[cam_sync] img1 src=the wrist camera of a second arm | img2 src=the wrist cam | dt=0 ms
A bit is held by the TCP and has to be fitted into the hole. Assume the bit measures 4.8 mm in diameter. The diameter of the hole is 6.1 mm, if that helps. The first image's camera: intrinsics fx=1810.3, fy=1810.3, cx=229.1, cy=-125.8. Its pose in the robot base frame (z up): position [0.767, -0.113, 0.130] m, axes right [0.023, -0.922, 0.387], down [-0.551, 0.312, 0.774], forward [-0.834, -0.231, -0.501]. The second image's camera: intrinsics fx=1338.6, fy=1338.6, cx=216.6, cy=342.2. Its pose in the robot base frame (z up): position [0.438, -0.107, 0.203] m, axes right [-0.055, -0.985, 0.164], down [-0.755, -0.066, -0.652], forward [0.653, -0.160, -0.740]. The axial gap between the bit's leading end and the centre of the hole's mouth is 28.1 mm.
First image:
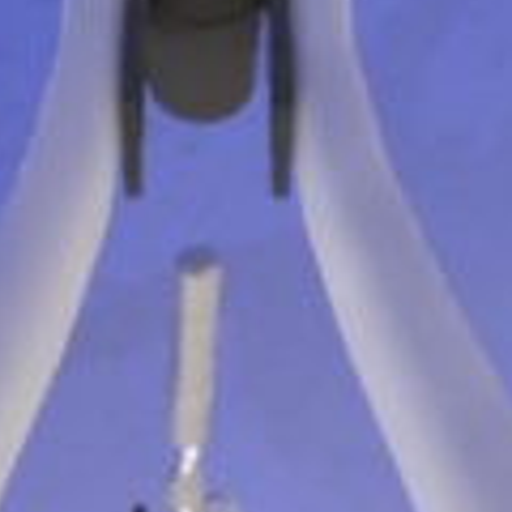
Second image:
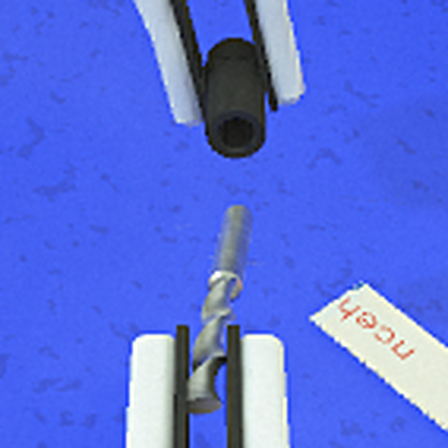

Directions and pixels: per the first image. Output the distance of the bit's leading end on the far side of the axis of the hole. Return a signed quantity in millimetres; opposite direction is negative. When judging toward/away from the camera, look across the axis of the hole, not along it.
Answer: -3.6
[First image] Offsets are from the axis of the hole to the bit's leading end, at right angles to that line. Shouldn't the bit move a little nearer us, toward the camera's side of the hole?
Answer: No
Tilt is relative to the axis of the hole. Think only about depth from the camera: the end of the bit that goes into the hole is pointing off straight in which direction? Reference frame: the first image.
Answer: Away from the camera
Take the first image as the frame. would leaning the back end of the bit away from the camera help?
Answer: yes
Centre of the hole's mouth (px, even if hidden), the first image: (200, 79)
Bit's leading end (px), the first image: (198, 257)
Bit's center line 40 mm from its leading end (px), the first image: (181, 509)
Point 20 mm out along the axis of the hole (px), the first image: (194, 187)
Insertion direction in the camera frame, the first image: [0.05, -0.65, -0.76]
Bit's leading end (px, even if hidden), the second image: (238, 218)
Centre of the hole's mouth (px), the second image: (236, 134)
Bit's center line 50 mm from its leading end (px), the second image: (209, 365)
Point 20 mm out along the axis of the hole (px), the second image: (238, 206)
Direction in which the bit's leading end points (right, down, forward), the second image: [0.08, -0.43, 0.90]
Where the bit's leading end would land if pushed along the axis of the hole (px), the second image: (235, 116)
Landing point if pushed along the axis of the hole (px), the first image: (208, 112)
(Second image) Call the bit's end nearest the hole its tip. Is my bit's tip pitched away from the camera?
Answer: Yes.
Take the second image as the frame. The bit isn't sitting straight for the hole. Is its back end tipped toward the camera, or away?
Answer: Toward
